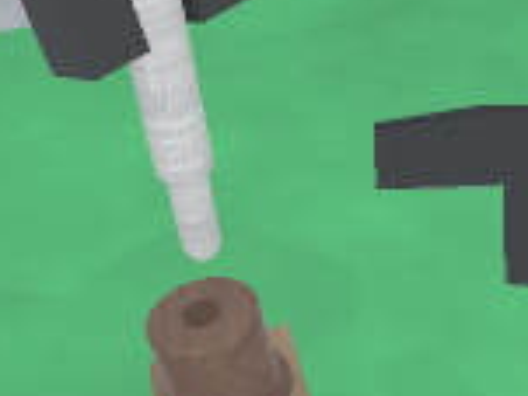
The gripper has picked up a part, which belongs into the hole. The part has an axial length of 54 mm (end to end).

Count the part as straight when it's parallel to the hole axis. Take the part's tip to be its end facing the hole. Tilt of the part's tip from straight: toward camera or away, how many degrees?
Away, 4°

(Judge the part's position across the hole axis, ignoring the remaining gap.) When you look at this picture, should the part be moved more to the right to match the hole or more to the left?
left

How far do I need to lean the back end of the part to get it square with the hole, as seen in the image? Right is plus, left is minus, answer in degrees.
-4°

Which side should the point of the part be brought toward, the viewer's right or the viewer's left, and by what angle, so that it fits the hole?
The viewer's right, 4°

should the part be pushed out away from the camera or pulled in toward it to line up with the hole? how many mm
pulled in toward the camera, 2.2 mm

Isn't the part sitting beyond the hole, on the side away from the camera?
Yes
